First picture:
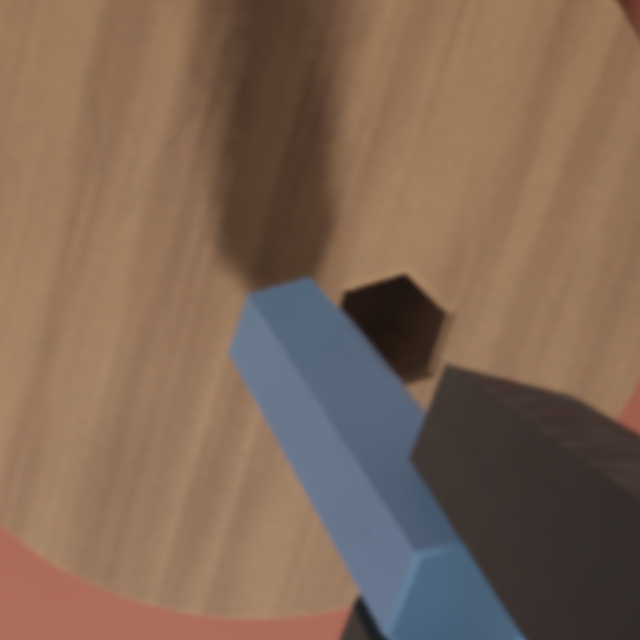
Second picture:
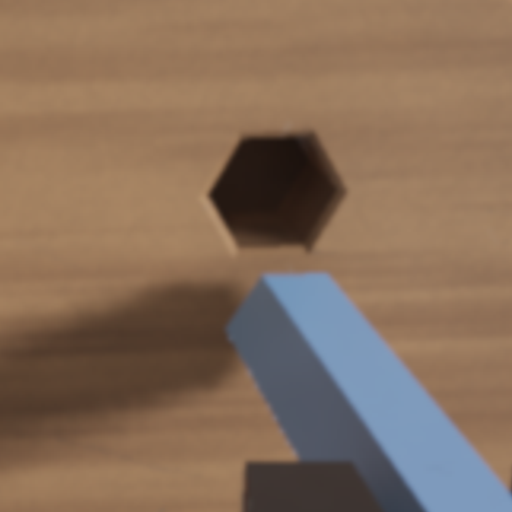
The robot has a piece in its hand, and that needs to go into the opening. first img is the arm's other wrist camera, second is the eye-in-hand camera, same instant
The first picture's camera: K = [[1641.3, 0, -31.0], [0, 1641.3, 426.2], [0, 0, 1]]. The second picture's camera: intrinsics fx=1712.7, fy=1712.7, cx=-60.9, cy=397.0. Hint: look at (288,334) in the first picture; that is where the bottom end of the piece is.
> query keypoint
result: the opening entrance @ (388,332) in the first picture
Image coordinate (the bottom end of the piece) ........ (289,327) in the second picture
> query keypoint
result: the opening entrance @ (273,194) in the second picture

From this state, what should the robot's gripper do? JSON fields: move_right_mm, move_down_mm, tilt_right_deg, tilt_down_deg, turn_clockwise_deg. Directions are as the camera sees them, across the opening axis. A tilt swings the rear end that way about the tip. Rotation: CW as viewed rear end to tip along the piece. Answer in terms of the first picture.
{"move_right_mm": 10.4, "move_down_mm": 1.5, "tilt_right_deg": -1, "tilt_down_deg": 0, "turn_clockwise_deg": -2}

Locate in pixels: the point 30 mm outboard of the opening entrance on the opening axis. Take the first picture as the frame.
(485,453)

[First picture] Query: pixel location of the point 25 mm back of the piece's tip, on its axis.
(358,438)

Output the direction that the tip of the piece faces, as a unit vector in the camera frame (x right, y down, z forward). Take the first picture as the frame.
[-0.03, -0.37, 0.93]

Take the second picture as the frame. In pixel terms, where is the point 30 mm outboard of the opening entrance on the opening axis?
(354,299)

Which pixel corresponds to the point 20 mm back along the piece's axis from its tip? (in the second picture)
(343,406)

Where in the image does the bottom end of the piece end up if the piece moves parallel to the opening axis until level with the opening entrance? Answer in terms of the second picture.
(277,308)

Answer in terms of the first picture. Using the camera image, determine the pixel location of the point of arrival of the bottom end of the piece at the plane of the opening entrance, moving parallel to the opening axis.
(277,317)
